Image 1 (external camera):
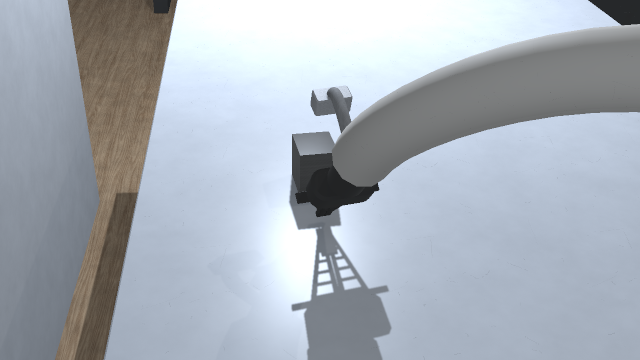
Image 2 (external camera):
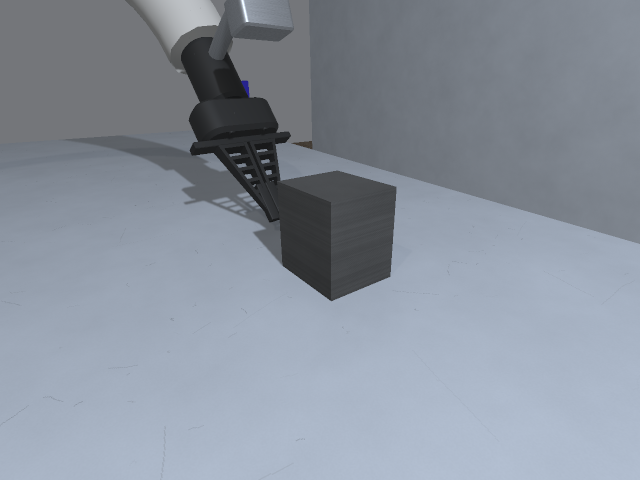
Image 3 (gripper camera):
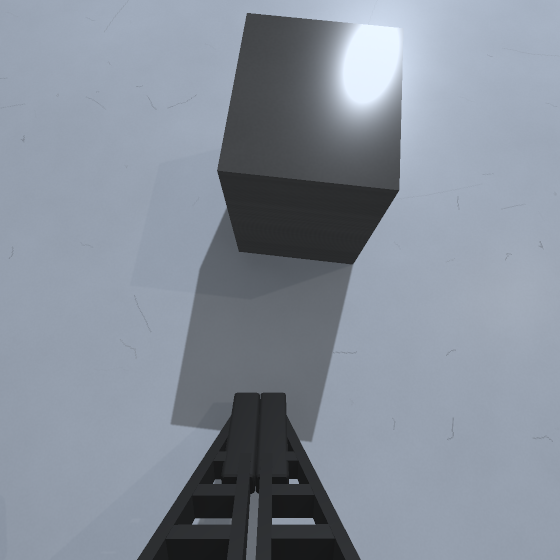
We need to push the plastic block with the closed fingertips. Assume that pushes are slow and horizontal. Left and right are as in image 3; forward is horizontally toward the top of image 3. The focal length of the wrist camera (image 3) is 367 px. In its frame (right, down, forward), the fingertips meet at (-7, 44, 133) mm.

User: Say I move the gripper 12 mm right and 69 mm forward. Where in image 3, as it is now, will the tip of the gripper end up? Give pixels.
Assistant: (292, 227)

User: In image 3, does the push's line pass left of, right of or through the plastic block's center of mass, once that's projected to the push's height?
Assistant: Through it

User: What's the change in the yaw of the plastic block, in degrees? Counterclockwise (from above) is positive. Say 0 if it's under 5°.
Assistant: 0

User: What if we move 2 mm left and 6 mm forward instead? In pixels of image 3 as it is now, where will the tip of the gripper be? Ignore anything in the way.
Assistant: (255, 382)

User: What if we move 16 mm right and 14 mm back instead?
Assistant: (304, 441)
